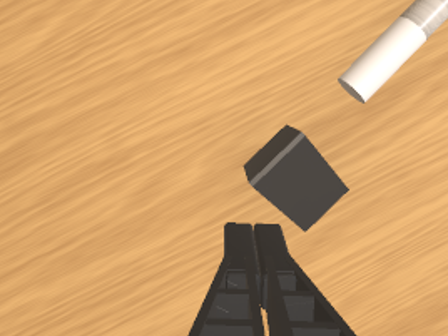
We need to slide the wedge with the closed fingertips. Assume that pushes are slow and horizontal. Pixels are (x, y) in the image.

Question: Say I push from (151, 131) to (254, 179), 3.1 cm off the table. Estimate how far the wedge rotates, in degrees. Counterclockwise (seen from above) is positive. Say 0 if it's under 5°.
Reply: 15
